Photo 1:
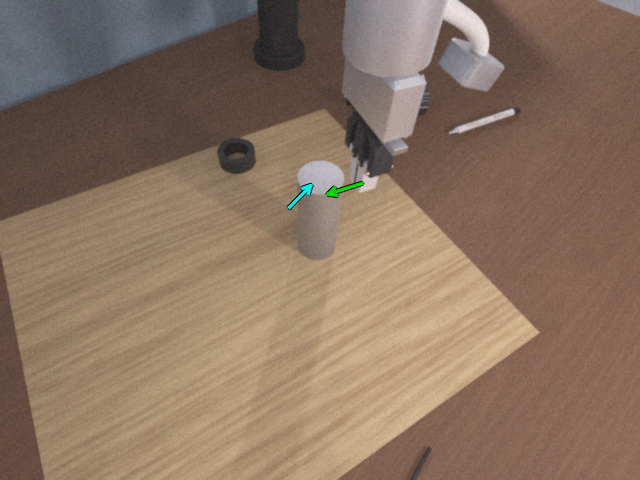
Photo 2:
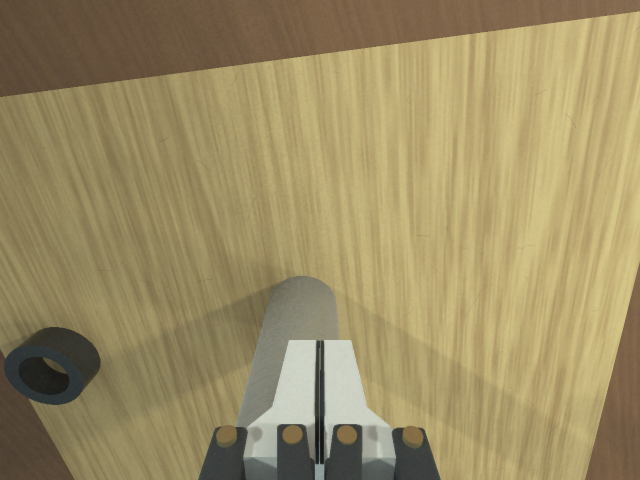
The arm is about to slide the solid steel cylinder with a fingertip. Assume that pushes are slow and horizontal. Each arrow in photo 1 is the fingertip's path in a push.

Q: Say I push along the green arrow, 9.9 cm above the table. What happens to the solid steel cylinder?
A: It starts to tip over.

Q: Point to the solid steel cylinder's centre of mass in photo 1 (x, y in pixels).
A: [318, 214]
